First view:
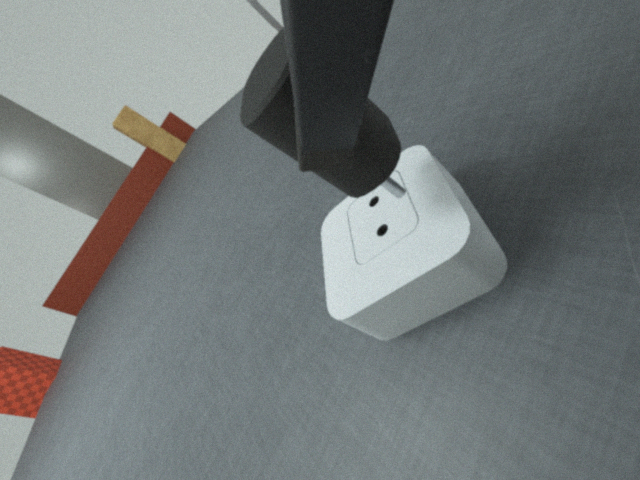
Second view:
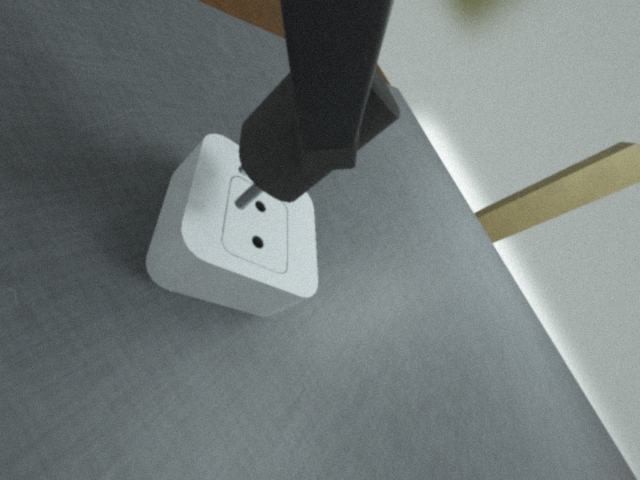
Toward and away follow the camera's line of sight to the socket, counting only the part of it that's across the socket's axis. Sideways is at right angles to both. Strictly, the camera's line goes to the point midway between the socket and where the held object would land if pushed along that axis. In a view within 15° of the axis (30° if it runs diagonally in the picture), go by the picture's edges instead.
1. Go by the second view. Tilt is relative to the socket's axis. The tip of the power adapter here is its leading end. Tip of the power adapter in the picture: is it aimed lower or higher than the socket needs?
lower
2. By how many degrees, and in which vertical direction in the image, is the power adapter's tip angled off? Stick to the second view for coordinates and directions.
2° down
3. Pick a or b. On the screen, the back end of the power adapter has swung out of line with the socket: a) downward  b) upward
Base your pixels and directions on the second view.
b
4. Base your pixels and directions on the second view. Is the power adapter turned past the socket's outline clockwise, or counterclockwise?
clockwise
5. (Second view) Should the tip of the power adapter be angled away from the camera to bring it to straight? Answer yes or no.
yes
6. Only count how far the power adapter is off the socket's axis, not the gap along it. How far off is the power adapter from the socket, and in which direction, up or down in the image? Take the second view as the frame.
15 mm up
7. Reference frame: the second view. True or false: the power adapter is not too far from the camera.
True
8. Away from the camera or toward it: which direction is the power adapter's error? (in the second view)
Toward the camera.
